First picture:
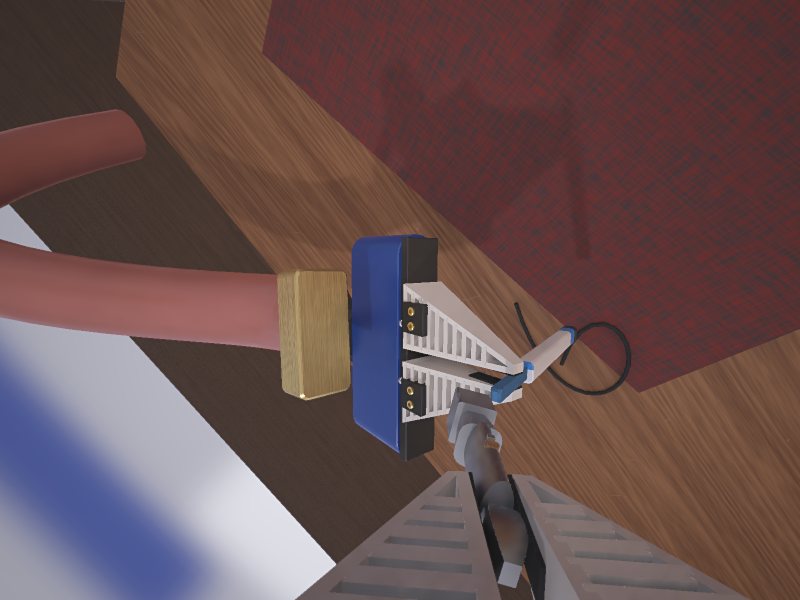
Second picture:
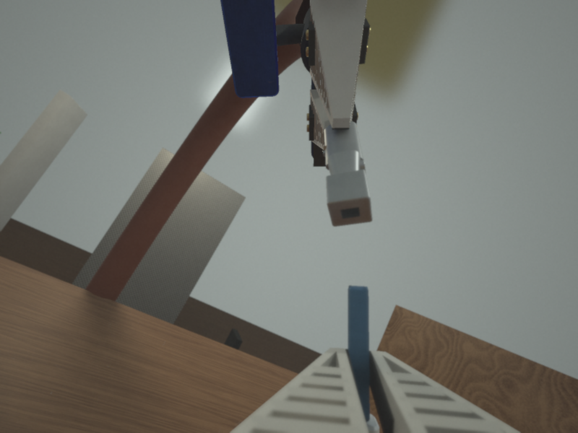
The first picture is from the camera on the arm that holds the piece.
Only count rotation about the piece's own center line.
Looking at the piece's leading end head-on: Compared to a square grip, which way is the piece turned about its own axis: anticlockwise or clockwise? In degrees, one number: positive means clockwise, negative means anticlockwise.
-13

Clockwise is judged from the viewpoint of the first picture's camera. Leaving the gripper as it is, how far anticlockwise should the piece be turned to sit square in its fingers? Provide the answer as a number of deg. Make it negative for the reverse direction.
13
